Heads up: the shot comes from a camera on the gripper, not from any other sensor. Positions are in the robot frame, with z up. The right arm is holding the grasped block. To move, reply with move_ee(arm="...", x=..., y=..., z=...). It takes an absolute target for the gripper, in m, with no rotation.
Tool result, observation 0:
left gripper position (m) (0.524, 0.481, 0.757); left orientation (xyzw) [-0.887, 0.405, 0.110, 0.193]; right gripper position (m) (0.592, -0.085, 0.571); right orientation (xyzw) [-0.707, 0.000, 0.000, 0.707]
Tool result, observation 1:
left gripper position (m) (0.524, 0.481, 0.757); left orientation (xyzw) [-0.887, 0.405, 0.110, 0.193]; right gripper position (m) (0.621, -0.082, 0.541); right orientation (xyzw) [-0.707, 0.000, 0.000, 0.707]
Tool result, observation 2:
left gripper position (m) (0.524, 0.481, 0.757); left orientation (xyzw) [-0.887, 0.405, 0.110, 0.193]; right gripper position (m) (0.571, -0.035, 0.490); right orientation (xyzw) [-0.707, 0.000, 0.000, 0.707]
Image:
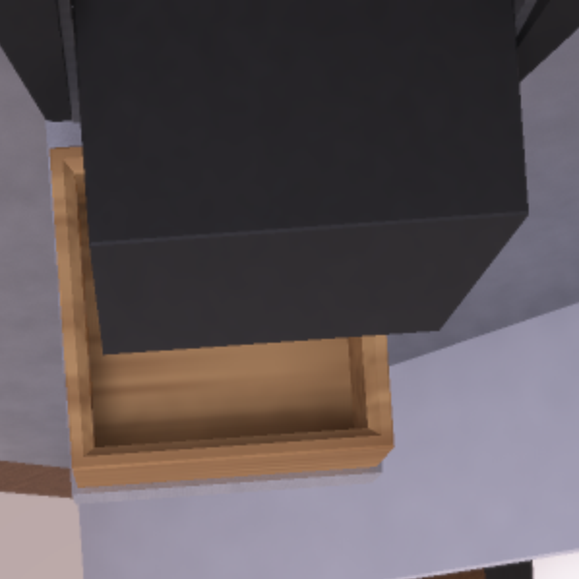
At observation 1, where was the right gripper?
(0.621, -0.082, 0.541)
